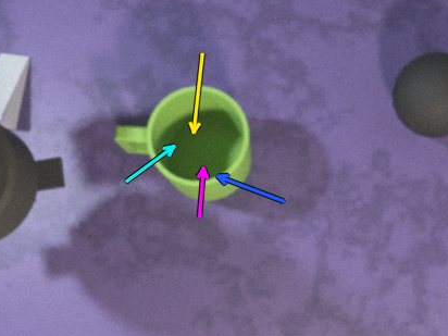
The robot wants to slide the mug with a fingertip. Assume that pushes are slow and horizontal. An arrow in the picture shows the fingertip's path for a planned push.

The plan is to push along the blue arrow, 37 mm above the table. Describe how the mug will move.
It slides, and turns clockwise by about 25° (seen from above).
